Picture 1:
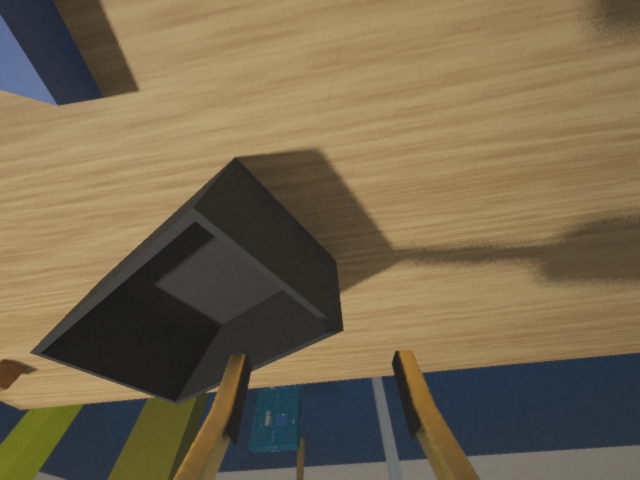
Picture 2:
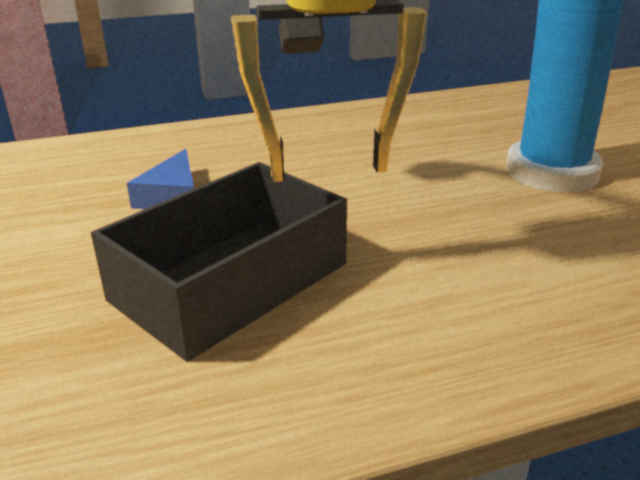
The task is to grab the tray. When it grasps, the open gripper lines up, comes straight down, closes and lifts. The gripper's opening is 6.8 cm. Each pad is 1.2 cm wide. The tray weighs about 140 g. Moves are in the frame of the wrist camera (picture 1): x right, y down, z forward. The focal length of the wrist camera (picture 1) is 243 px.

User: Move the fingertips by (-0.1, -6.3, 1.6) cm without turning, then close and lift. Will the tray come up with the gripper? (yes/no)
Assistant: yes
